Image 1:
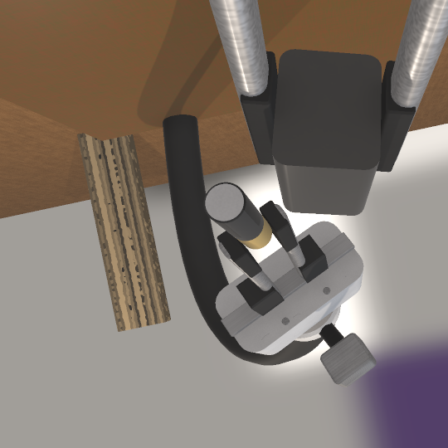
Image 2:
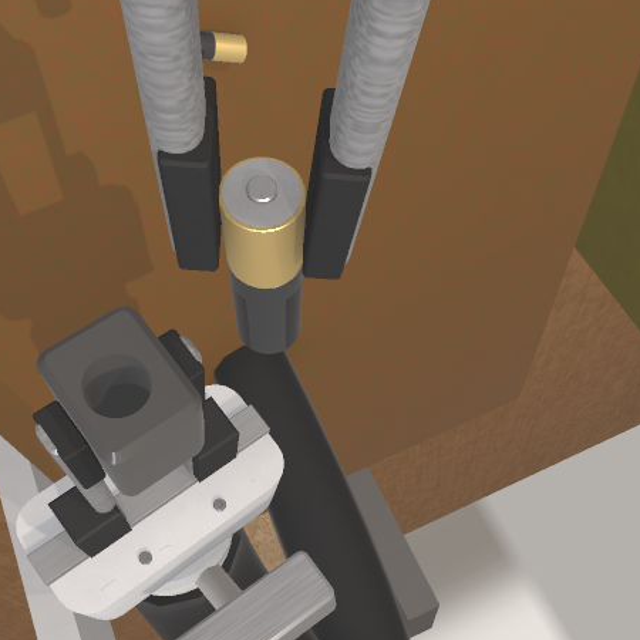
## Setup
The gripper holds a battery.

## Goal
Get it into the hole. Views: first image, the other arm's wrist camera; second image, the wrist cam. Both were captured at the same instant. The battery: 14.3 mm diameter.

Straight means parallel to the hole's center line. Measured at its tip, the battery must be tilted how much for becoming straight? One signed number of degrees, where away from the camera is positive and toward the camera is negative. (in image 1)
+2.4°

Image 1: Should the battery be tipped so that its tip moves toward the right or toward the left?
Its tip should move toward the right.

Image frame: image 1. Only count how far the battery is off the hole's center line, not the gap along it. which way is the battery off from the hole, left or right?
left

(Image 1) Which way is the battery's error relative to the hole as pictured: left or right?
Left

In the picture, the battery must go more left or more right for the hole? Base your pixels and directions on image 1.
More right
